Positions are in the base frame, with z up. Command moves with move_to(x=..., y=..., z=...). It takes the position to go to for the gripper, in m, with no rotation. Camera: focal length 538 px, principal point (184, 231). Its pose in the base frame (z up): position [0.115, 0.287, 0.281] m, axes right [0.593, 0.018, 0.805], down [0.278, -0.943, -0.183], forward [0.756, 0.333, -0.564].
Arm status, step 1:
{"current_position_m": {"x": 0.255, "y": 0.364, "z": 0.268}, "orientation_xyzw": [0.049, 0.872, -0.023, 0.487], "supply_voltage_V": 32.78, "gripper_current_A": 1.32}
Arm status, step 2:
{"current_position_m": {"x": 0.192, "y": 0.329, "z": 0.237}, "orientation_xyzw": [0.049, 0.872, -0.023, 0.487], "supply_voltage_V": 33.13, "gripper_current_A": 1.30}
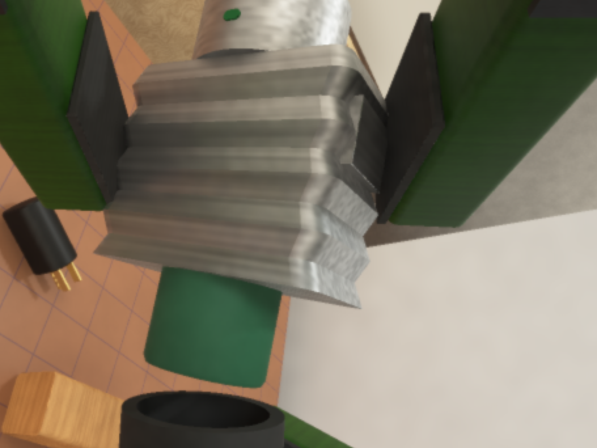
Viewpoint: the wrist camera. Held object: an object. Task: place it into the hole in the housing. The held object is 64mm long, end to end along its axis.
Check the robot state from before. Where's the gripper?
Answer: {"x": 0.192, "y": 0.329, "z": 0.237}

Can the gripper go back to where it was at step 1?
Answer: move_to(x=0.255, y=0.364, z=0.268)

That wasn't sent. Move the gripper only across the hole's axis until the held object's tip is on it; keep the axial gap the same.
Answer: move_to(x=0.189, y=0.328, z=0.239)
